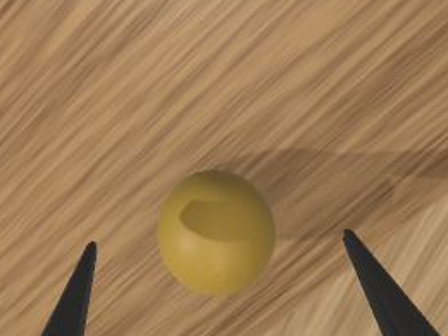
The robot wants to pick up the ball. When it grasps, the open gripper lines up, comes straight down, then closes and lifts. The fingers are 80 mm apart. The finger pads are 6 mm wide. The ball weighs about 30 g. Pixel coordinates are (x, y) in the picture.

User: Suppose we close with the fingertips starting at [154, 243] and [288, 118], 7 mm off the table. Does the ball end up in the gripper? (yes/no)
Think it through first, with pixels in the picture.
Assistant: Way in: clear.
The fingers overlap it by 39 mm from their tips.
Width at the pads: 44 mm
Once gripped, the pads press on it about 10° from head-on.
Weight: about 30 g
Center of mass: [215, 230], 5 mm horizontally from the middle of where it's gripped
The pads can hold that.
Answer: yes
